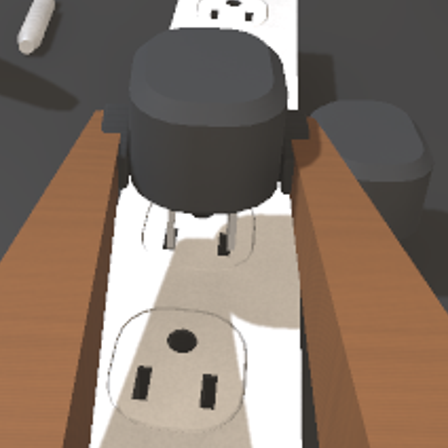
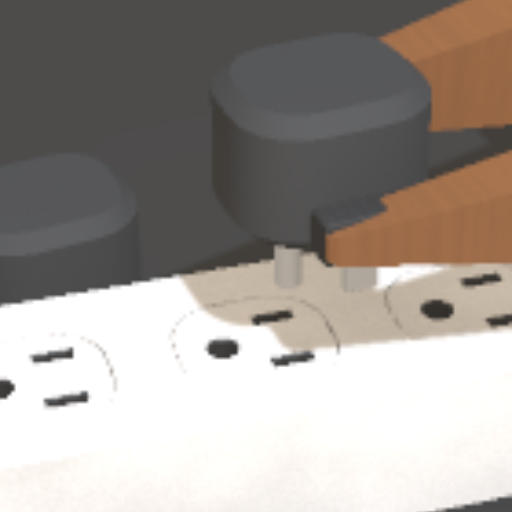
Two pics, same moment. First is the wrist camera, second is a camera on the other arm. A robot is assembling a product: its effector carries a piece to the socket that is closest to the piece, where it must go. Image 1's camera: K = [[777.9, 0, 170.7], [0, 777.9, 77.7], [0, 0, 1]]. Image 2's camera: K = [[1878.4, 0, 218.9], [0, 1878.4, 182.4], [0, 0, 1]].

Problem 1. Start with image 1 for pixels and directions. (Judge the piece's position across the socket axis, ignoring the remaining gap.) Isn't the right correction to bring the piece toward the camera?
No
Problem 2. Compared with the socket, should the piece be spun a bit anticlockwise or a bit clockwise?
clockwise
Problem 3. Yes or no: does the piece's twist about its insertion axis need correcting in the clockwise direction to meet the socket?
Yes
